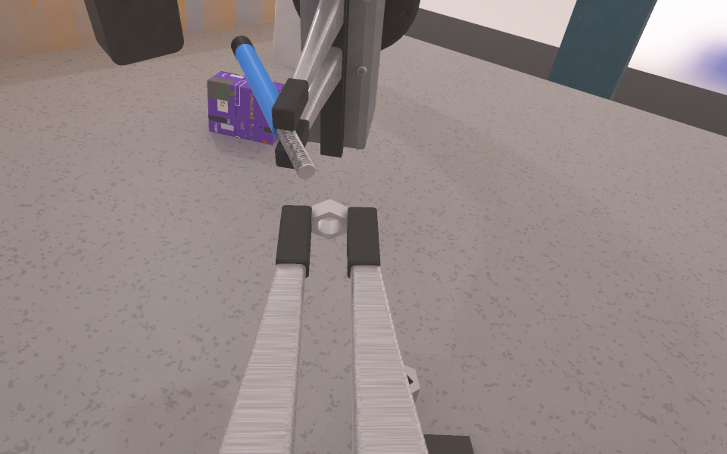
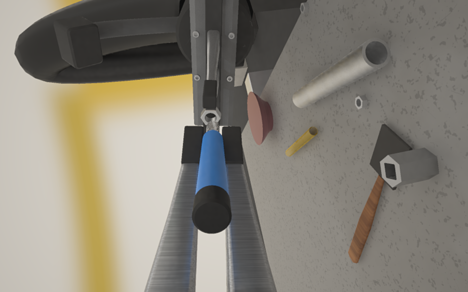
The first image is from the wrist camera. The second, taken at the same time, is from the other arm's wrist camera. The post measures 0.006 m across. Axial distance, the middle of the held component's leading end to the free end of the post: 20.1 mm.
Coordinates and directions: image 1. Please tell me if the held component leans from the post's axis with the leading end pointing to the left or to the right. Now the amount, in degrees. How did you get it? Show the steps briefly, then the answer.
Leading end at (329, 212)
10 mm back along its center line: (329, 239)
If it were straight, that would be at (342, 237)
The difference has a component of 13.1 px to the left
At about 3.79 px/mm, that's 13.1 / 3.79 = 3.5 mm
Its tail end leans asin(3.5 / 10) = 20° that way, so its leading end points to the right
Answer: 20° right

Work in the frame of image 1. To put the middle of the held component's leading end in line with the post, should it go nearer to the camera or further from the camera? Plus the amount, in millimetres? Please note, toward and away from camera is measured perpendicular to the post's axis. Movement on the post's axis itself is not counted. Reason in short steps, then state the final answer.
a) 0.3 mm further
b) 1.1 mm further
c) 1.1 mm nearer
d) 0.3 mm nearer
Image 1: leading end at (329, 212), post at (306, 172)
Image 2: leading end at (210, 118), post at (212, 126)
Let g be the gap along the axis, d the offset away from image 1's camera, and s the offset to the right in image 1
s ≈ 0.5 mm
In image 1 it looks 12.7 mm out along the axis: 0.68 g + 0.74 d = 12.7
In image 2 it looks -1.2 mm across the axis (right is positive): 0.94 d - 0.34 s = -1.2
Solving: g = 19.9 mm, d = -1.1 mm
Answer: b

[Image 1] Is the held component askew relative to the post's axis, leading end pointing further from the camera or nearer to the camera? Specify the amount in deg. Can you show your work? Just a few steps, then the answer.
Leading end at (329, 212)
10 mm back along its center line: (329, 239)
If it were straight, that would be at (342, 237)
The difference has a component of 2.4 px nearer to the camera
At about 2.37 px/mm, that's 2.4 / 2.37 = 1.0 mm
Its tail end leans asin(1.0 / 10) = 6° that way, so its leading end points further from the camera
Answer: 6° further
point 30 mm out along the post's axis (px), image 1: (342, 240)
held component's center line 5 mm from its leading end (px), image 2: (211, 113)
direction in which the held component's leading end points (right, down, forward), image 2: [0.03, 0.61, -0.79]
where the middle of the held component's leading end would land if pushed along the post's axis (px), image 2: (210, 126)
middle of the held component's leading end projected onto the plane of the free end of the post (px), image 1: (306, 169)

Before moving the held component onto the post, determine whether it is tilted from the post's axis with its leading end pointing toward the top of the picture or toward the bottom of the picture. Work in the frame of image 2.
down

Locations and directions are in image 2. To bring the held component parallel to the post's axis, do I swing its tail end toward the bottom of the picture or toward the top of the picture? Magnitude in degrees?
21° down
